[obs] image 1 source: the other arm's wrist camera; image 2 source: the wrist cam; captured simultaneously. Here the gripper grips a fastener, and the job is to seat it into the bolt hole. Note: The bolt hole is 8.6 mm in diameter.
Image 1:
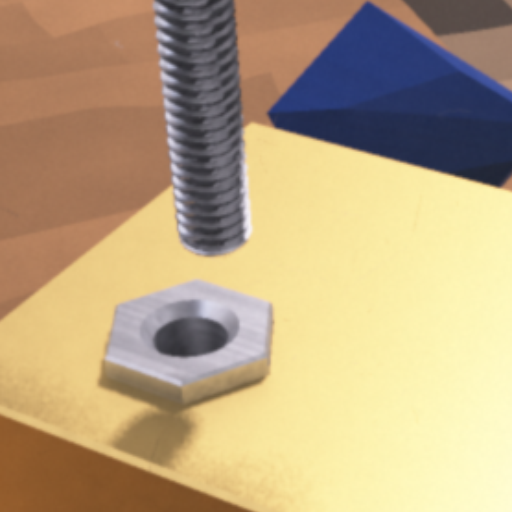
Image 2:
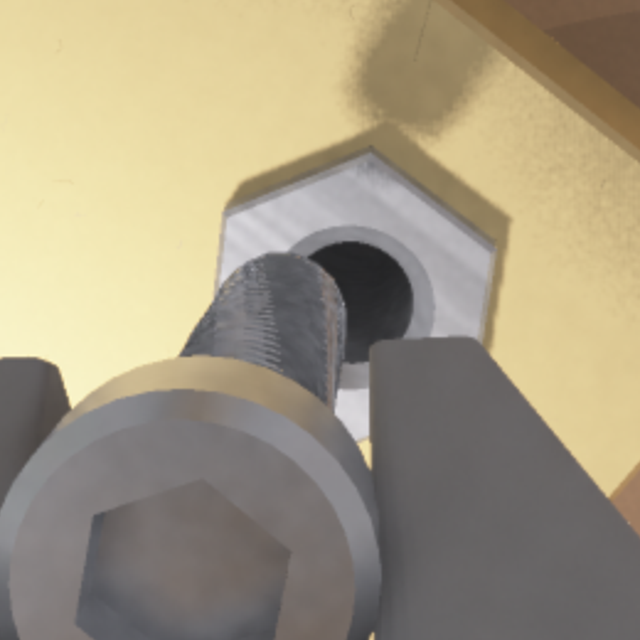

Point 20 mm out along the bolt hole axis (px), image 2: x=339, y=404
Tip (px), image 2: x=280, y=317
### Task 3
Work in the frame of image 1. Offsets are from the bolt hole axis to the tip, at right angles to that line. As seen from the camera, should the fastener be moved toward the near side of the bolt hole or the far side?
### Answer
far
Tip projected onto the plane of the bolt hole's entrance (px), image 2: x=294, y=262
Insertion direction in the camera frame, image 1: [0.06, 0.73, 0.68]
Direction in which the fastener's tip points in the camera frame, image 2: [-0.03, -0.18, 0.98]
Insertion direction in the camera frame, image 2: [-0.02, -0.29, 0.96]
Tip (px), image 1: x=214, y=236
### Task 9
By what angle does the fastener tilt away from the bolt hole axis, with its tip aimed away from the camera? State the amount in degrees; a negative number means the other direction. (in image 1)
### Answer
6
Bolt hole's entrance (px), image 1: x=189, y=327
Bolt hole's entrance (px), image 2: x=349, y=308
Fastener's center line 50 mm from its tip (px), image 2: x=187, y=573
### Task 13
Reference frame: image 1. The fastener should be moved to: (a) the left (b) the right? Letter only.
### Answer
a
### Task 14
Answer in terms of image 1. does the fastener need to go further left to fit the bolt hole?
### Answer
yes
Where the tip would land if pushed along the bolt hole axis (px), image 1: x=223, y=341
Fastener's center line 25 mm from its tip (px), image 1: x=195, y=24
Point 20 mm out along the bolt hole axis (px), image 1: x=174, y=168
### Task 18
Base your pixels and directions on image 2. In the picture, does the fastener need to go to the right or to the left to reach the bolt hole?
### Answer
It needs to go to the right.
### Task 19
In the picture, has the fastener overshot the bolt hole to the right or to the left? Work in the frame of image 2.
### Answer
It has overshot to the left.
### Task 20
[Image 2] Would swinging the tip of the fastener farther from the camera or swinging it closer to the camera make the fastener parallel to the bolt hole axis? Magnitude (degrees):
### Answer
Closer, 6°
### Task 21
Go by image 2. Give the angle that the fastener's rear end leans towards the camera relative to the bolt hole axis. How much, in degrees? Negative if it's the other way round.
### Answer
6
